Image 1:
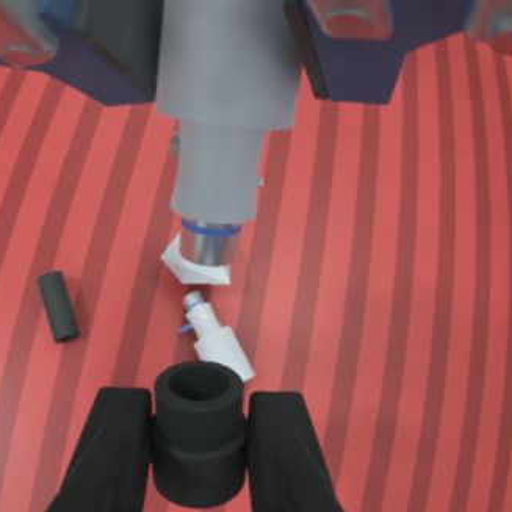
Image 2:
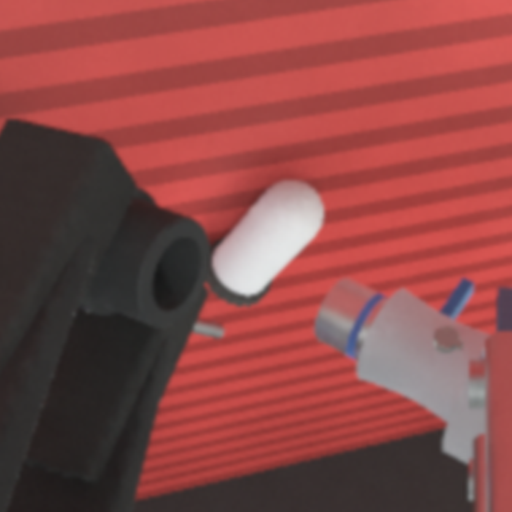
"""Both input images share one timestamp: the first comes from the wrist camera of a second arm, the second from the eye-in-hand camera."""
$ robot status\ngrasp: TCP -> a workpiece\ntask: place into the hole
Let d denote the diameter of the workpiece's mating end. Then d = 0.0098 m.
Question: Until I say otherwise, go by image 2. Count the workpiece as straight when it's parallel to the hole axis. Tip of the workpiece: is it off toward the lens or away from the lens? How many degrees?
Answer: Toward the lens, 4°

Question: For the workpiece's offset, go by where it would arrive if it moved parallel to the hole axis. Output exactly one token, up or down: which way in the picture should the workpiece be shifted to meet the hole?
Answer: down

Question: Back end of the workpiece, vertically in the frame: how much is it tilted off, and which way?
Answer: 6°, down

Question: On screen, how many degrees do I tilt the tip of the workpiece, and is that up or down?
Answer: 6°, down

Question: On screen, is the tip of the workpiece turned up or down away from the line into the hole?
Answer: up

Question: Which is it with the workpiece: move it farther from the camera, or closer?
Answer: Move it closer to the camera, 2.9 mm.
